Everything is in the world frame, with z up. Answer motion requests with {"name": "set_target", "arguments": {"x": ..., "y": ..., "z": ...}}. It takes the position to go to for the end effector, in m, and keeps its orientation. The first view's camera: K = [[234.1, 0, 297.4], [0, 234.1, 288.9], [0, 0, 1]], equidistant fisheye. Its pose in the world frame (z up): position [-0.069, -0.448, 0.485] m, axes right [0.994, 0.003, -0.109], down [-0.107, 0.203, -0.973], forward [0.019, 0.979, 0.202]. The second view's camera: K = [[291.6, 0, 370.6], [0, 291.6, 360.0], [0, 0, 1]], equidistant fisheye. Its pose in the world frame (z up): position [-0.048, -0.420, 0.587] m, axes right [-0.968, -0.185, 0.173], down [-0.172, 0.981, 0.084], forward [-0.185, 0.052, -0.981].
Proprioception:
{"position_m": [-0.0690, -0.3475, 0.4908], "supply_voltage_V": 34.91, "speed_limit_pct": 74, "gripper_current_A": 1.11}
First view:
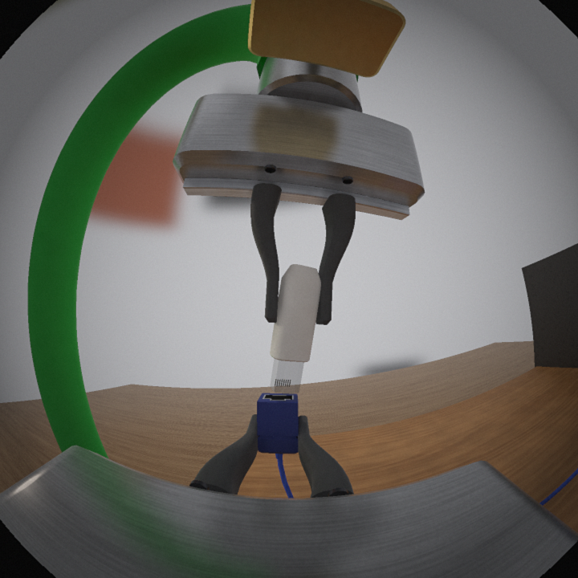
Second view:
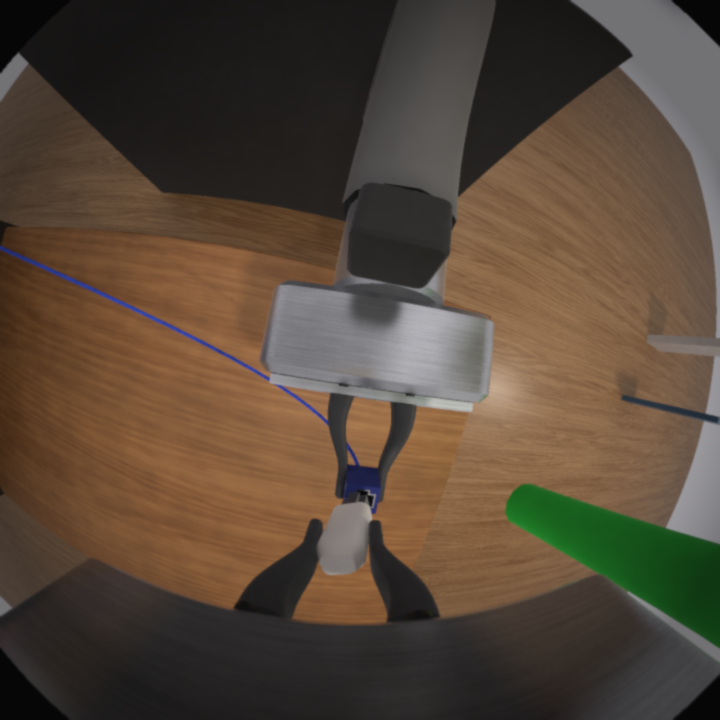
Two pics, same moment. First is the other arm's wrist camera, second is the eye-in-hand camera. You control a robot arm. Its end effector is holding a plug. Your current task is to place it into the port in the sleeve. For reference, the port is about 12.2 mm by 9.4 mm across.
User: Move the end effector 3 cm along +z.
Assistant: {"name": "set_target", "arguments": {"x": -0.0690, "y": -0.3475, "z": 0.5208}}
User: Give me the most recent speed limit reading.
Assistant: 74%
